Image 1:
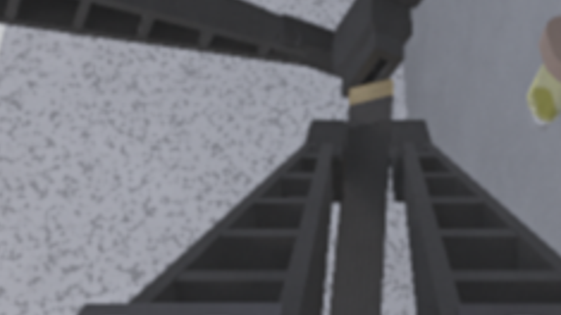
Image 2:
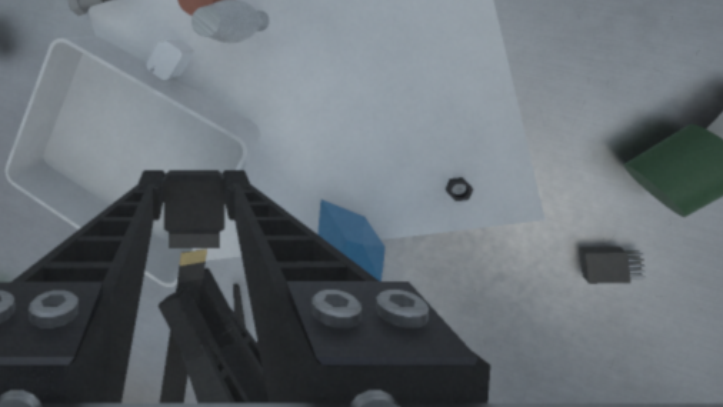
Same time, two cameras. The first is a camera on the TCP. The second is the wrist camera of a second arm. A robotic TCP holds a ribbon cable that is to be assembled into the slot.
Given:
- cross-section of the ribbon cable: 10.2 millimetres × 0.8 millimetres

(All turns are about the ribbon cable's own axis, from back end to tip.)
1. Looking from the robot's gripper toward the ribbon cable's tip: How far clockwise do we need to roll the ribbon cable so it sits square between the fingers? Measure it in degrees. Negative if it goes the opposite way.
27
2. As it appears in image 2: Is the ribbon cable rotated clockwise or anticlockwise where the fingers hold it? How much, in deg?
clockwise, 27 deg
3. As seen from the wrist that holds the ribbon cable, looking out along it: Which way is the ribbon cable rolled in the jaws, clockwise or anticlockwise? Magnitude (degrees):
anticlockwise, 27 deg
